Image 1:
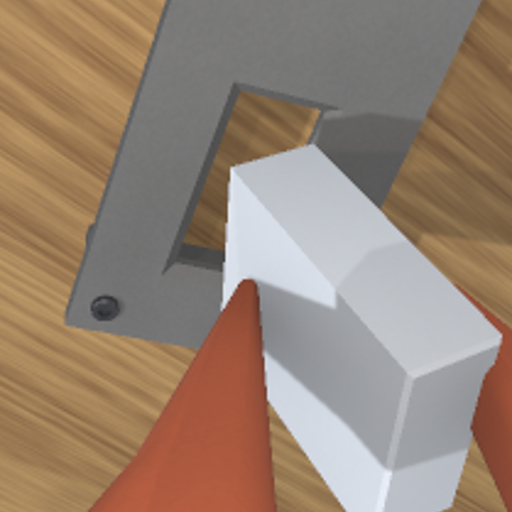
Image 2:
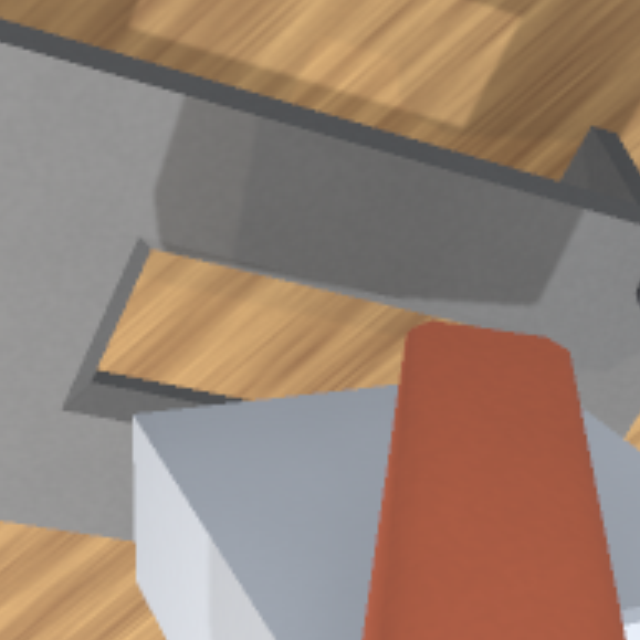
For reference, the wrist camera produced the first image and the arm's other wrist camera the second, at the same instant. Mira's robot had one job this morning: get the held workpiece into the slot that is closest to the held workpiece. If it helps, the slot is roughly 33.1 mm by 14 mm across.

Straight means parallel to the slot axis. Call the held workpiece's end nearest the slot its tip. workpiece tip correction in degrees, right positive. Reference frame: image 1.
18.2
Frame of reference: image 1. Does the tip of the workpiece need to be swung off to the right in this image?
Yes.
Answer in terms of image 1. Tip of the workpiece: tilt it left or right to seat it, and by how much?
Right by 18.2°
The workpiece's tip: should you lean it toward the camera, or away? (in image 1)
away
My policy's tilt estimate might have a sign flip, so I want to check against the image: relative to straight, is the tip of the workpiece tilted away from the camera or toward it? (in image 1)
The tip is tilted toward the camera.
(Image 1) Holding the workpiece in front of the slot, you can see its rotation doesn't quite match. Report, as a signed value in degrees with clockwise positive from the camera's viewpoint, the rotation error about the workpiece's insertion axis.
-18.2 degrees
